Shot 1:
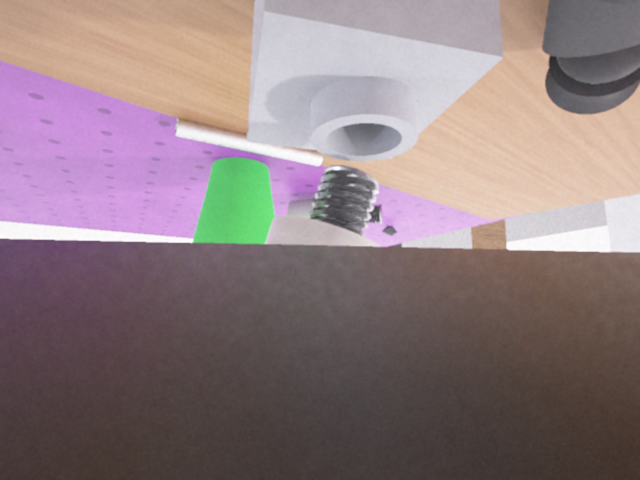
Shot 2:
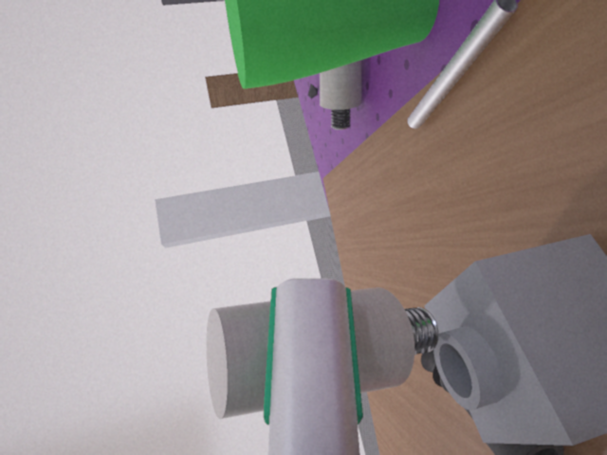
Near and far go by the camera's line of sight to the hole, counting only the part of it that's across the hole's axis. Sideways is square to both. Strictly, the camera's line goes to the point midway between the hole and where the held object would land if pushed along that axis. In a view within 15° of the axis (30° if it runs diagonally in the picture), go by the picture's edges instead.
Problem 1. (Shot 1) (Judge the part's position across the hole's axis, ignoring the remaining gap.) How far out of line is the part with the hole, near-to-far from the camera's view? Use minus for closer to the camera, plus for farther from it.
+15.3 mm
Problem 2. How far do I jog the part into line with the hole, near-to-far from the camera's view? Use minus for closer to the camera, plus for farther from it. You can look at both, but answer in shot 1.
-15.3 mm
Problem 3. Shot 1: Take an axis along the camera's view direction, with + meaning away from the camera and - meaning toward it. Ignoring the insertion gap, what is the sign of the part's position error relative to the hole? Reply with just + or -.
+
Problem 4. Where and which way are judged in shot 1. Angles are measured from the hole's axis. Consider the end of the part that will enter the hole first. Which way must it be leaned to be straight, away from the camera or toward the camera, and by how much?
Toward the camera, 3.9°
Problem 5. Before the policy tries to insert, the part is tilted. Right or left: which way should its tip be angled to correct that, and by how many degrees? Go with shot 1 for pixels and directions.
Left, 17.1 degrees
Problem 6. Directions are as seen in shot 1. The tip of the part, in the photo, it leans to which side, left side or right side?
right
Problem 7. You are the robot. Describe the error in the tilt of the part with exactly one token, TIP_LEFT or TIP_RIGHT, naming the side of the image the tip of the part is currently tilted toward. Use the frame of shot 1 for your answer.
TIP_RIGHT
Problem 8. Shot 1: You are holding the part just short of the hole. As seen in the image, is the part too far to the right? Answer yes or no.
No
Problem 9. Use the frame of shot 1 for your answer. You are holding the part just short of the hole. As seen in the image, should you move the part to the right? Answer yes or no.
Yes
